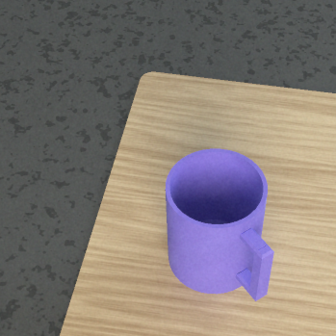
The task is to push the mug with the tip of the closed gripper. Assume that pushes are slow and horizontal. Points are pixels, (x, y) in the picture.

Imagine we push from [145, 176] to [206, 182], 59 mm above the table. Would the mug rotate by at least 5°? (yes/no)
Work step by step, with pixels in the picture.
In the picture, it goes mostly right.
The center of mass is at [218, 232]. Projected to the push's height, it's at [219, 220].
The push's line passes above the center of mass.
Pushing right, above the center of mass, turns it clockwise.
Answer: yes
